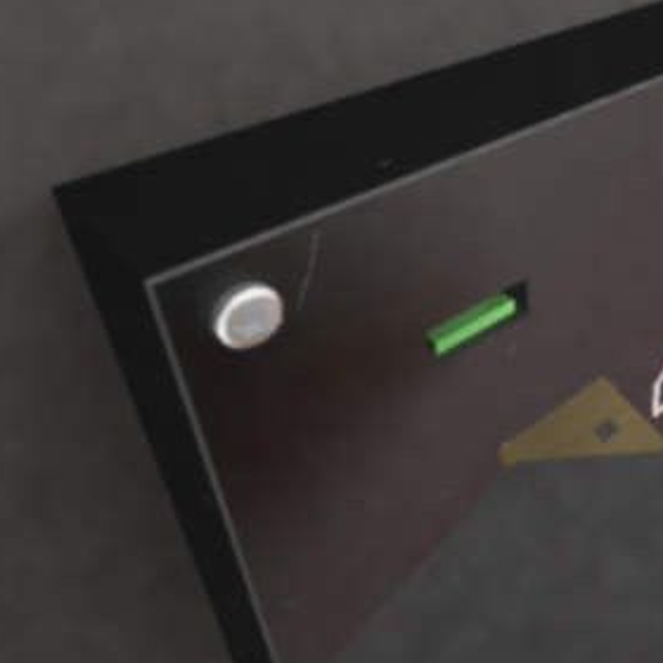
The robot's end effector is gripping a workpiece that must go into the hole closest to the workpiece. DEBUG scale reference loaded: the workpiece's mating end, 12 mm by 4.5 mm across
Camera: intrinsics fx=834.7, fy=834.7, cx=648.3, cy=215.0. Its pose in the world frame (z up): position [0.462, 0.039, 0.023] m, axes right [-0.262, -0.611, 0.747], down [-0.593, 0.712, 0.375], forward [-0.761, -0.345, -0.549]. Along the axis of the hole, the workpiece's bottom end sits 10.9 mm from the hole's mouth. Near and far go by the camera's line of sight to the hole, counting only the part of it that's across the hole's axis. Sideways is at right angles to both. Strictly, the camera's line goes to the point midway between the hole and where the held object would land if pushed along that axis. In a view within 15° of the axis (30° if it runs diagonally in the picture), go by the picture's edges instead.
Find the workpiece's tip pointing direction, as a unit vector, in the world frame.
[-0.11, -0.17, -0.98]
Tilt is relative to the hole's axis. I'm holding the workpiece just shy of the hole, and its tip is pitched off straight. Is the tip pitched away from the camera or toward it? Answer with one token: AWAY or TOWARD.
AWAY
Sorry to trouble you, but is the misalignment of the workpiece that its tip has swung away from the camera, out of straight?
Yes
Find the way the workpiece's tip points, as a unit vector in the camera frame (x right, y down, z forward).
[-0.60, -0.42, 0.68]
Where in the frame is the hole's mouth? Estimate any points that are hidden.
[481, 323]
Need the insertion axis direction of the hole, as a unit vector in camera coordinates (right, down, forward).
[-0.75, -0.38, 0.55]
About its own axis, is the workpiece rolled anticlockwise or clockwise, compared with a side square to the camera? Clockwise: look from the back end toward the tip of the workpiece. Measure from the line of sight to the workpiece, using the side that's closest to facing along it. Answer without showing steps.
clockwise
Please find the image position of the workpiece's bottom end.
[555, 425]
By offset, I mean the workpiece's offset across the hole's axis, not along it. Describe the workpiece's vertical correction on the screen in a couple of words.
Move it up
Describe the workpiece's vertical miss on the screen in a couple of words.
Too far down
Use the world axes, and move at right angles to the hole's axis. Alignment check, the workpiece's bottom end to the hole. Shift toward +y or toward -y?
-y
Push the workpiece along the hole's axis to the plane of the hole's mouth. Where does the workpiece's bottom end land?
[482, 370]
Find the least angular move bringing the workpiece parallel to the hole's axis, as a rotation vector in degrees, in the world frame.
[10, -6, 0]
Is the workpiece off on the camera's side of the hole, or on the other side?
the other side
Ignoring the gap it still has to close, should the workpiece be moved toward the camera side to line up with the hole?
Yes
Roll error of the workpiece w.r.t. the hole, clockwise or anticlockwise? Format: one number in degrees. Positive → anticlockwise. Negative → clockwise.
+14
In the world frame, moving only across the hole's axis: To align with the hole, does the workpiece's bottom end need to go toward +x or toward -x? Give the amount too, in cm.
+x, 0.53 cm
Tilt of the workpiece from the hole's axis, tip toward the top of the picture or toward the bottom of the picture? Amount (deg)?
up, 9 deg
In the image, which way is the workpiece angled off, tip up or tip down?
Tip up
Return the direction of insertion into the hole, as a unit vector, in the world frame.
[0.00, 0.00, -1.00]
